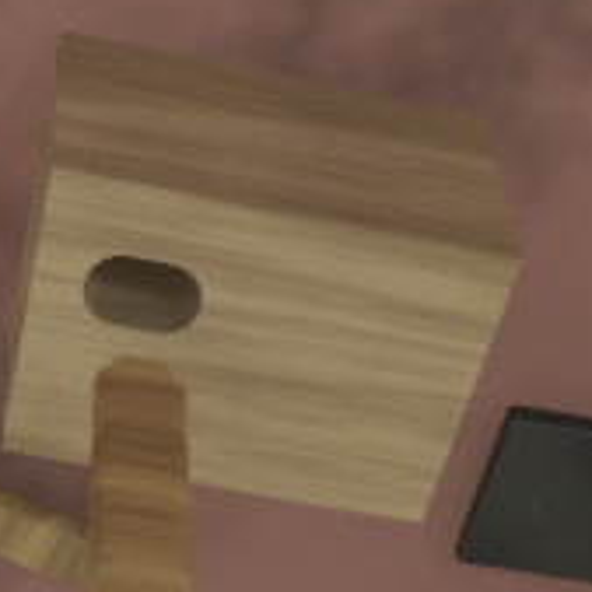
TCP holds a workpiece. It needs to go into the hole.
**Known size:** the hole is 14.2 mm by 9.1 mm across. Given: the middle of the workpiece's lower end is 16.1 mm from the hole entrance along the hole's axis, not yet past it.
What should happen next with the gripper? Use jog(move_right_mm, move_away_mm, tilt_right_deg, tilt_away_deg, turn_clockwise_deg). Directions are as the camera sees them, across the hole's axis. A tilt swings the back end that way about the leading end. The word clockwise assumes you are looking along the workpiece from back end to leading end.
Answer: jog(0.3, 0.0, 0, 0, 0)
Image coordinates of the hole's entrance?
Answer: [142, 295]
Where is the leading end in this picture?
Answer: [140, 369]
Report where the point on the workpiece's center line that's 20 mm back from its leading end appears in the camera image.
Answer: [140, 474]
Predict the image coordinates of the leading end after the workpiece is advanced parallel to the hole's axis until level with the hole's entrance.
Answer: [140, 295]
